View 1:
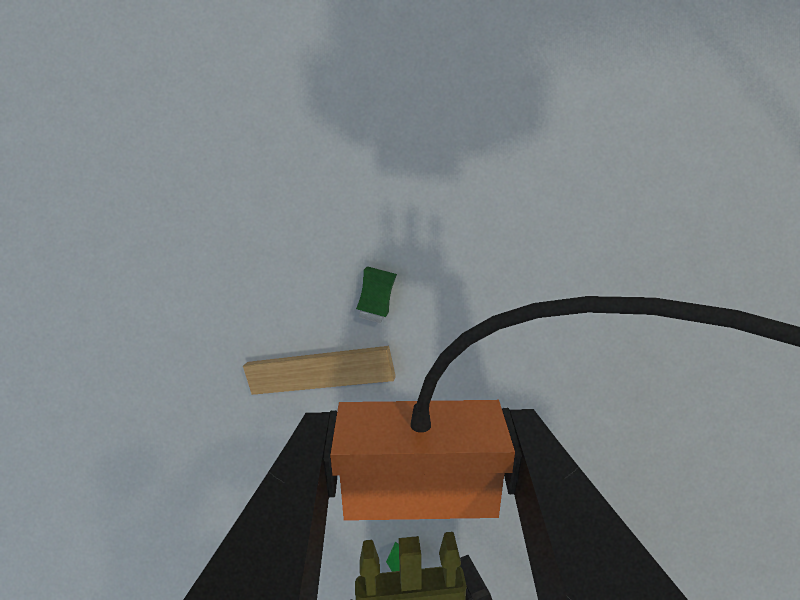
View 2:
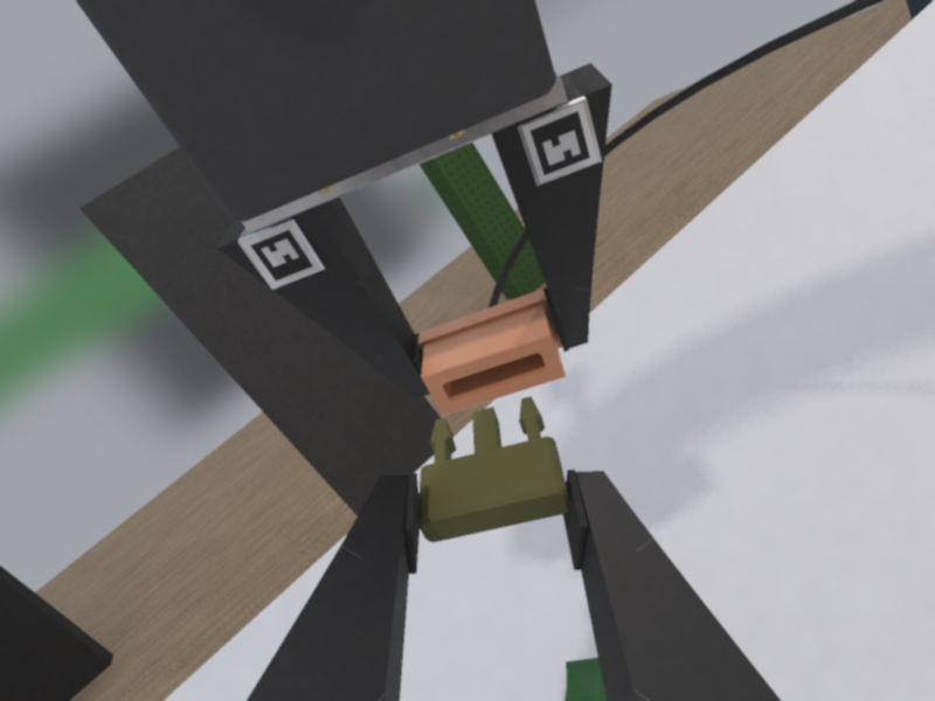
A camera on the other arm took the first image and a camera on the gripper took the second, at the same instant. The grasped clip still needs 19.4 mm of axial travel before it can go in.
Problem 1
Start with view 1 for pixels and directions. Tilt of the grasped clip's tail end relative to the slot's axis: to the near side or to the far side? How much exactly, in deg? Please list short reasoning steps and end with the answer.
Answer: Leading end at (409, 545)
20 mm back along its center line: (410, 586)
If it were straight, that would be at (409, 586)
The difference has a component of 0.1 px to the far side
At about 3.07 px/mm, that's 0.1 / 3.07 = 0.0 mm
Its tail end leans asin(0.0 / 20) = 0° that way
Final answer: 0°
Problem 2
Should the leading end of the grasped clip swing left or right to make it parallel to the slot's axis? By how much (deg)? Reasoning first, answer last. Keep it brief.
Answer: Leading end at (409, 545)
20 mm back along its center line: (410, 586)
If it were straight, that would be at (409, 586)
The difference has a component of 0.7 px right
At about 3.12 px/mm, that's 0.7 / 3.12 = 0.2 mm
Its tail end leans asin(0.2 / 20) = 1° that way, so its leading end points left
Final answer: 1° right
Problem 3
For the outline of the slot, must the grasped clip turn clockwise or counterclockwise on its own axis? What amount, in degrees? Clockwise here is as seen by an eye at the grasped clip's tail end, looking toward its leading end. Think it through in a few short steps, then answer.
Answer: Across its leading end, its midline runs from (363, 549) to (455, 540)
Matched to the slot, that would run from (363, 546) to (456, 543)
So it's rolled about 5° clockwise
Final answer: 5° counterclockwise
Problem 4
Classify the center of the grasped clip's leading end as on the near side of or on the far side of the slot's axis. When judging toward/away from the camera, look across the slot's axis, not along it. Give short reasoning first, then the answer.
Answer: View 1: leading end at (409, 545), slot at (419, 494)
View 2: leading end at (485, 416), slot at (494, 377)
Let g be the gap along the axis, d the offset away from view 1's camera, and s the offset to the right in view 1
s ≈ -2.8 mm
In view 1 it looks 14.2 mm out along the axis: 0.65 g - 0.76 d - 0.01 s = 14.2
In view 2 it looks 10.7 mm out along the axis: 0.59 g + 0.76 d - 0.26 s = 10.7
Solving: g = 19.5 mm, d = -2.0 mm
Final answer: Near side
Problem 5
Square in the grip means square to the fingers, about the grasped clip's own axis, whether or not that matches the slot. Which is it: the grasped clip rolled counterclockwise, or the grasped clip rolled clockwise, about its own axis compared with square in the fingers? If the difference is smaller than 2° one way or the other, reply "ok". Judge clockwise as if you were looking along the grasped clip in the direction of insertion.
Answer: Counterclockwise
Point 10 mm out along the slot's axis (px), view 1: (419, 518)
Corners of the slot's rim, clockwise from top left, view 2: (441, 384), (540, 351), (547, 370), (450, 402)
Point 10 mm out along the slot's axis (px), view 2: (495, 397)
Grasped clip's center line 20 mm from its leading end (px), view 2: (489, 467)
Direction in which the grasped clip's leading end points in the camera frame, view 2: [-0.02, -0.55, 0.84]
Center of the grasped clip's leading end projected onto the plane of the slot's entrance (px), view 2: (483, 376)
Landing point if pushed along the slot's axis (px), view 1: (409, 499)
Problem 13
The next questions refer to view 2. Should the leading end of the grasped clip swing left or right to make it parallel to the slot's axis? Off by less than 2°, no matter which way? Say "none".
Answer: none
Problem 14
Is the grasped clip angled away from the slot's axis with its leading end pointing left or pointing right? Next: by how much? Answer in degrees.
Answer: 1° left
